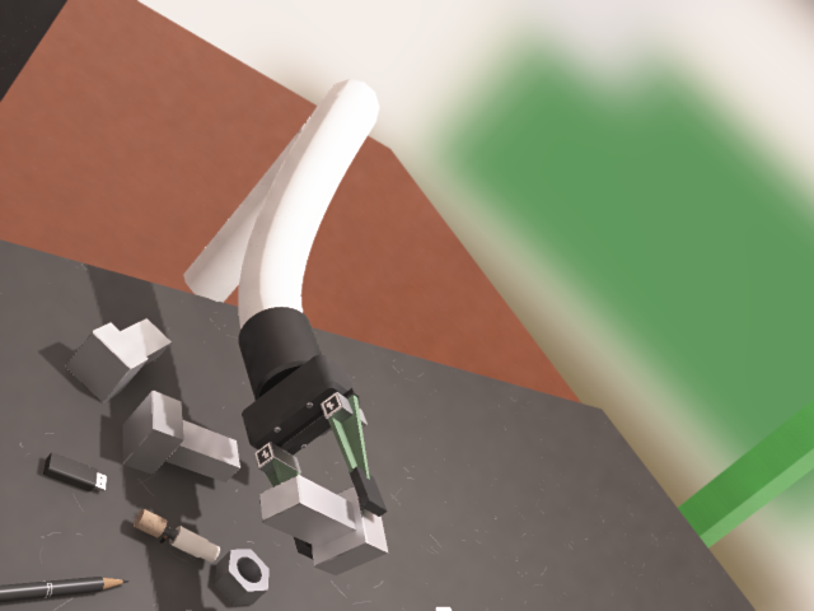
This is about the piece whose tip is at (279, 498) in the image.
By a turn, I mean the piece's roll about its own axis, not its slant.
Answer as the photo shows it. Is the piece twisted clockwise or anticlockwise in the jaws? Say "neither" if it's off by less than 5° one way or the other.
Clockwise

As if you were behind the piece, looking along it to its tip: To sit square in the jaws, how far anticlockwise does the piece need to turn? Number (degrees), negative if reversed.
-12

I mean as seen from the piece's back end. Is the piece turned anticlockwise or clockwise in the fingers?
Anticlockwise
